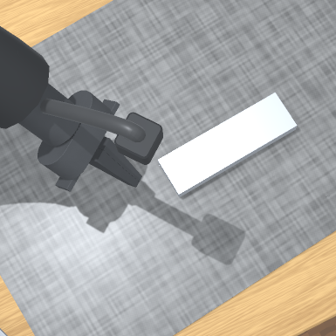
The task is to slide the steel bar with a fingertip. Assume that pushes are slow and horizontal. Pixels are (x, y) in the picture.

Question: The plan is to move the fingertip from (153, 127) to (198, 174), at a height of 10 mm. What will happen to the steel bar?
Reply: It slides, and turns counterclockwise by about 25° (seen from above).
